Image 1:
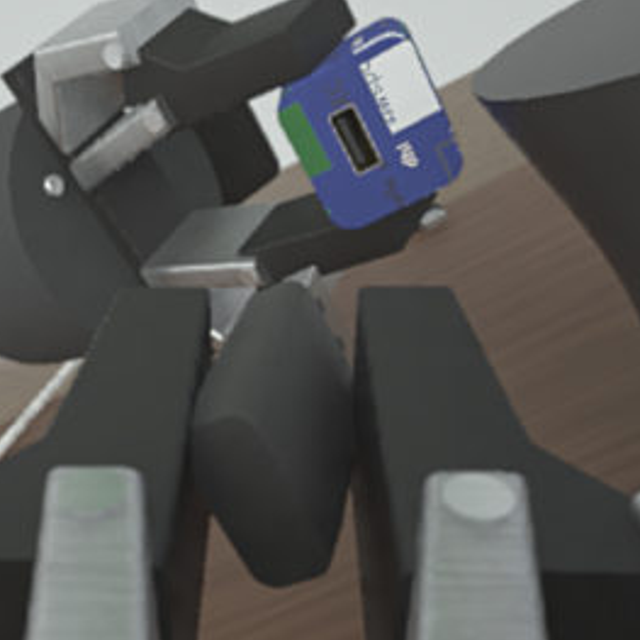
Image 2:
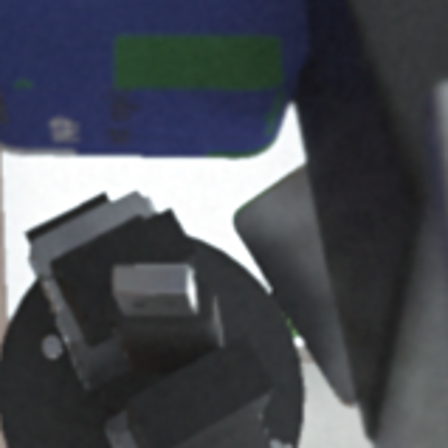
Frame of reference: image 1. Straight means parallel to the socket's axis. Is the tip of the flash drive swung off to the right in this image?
Yes.
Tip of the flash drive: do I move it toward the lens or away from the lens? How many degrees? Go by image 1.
Toward the lens, 5°
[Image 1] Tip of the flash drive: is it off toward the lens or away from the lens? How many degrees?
Away from the lens, 5°
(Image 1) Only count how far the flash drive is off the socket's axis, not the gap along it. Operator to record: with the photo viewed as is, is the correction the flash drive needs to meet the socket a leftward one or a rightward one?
Rightward
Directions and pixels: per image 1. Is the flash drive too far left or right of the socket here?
left
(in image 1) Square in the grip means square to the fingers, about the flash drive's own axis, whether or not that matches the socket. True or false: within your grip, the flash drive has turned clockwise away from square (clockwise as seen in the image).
False
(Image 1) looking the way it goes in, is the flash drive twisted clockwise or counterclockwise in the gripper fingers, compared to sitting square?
counterclockwise
